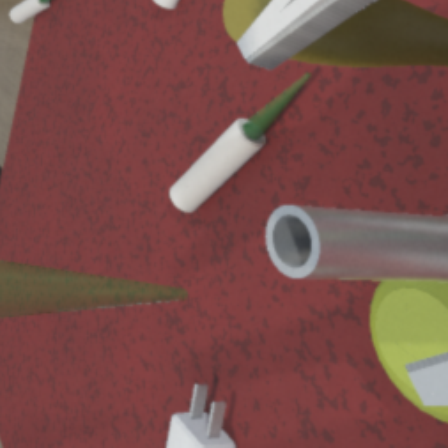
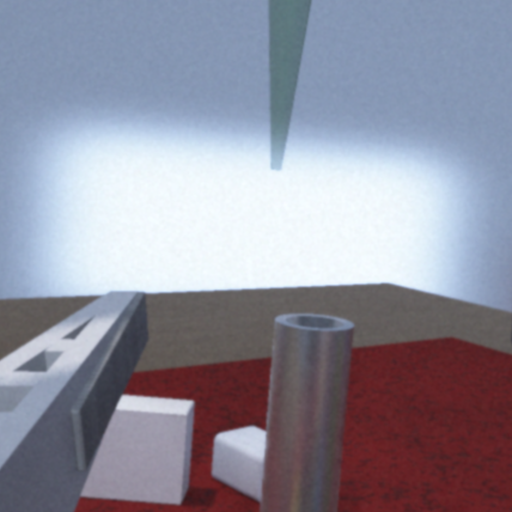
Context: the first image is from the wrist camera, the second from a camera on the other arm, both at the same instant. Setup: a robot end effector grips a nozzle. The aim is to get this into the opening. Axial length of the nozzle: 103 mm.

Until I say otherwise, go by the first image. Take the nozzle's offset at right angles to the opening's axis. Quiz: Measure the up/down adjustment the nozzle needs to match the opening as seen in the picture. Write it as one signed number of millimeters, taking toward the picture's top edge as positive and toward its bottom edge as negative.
+10 mm
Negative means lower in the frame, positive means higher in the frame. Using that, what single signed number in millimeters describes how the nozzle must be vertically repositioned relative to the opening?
+10 mm
